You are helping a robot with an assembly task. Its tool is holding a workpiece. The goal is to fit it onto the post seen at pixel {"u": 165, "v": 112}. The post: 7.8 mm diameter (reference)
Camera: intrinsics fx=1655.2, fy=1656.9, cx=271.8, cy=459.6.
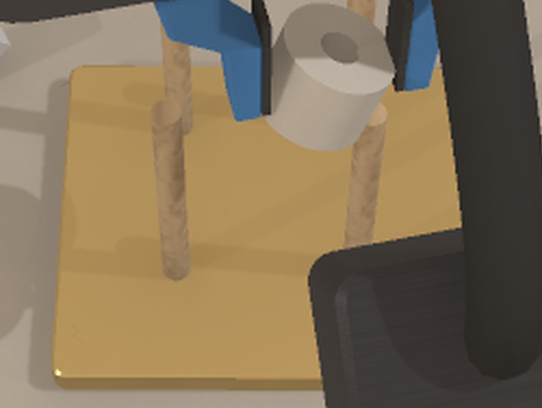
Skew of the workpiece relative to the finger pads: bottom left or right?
Left

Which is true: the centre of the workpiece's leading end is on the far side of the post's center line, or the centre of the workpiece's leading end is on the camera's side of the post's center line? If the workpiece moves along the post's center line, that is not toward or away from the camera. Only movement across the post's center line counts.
Camera's side

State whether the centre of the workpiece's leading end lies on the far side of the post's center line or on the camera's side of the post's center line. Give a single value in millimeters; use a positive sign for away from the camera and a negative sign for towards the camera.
-16

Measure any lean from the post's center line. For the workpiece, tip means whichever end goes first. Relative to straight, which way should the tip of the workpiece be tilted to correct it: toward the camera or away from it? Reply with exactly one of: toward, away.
away

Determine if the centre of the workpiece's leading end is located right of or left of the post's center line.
Right

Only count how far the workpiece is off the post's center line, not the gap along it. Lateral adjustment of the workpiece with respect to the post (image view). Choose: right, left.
Left

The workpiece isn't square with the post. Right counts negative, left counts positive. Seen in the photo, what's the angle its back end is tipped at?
-19°

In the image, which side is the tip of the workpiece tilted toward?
Left
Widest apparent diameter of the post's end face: 31 px
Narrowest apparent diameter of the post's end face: 25 px
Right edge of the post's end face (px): (181, 112)
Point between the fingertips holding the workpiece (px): (327, 86)
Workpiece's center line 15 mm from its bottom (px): (333, 61)
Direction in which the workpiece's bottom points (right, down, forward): [-0.34, 0.51, 0.79]
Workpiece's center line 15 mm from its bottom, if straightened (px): (311, 63)
